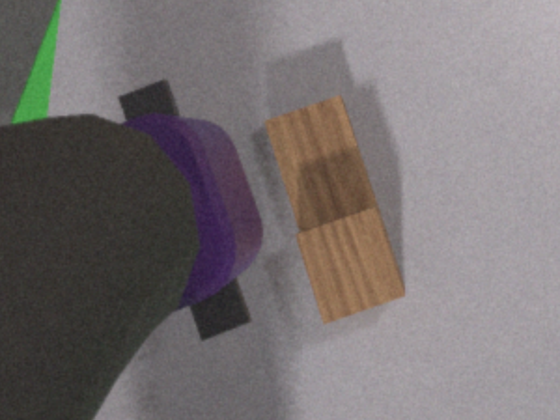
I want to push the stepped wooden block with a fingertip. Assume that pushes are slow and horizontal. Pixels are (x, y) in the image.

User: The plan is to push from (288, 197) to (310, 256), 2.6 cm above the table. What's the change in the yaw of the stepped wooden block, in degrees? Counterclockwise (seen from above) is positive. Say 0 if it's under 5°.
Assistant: 15
